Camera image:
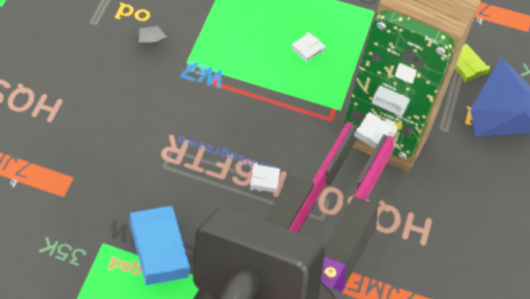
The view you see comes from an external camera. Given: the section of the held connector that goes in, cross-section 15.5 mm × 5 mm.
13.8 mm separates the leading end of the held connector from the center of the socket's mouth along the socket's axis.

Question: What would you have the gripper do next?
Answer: Roll the held connector 13 deg counterclockwise, as seen from its rear end. Then push it straight in.
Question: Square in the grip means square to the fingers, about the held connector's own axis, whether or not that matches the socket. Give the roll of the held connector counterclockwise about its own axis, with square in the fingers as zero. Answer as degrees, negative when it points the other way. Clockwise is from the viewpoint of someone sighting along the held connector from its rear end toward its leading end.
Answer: -24
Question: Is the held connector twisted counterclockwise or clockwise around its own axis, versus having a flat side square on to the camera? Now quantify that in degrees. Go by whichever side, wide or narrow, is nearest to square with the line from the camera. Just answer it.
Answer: clockwise, 6 deg
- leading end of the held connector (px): [379, 121]
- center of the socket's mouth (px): [388, 105]
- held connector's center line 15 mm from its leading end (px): [368, 138]
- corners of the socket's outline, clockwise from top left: [376, 96], [401, 108], [399, 113], [374, 102]
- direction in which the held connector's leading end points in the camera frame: [0.52, -0.67, 0.53]
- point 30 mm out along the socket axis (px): [368, 140]
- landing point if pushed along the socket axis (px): [388, 105]
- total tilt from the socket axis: 0 deg
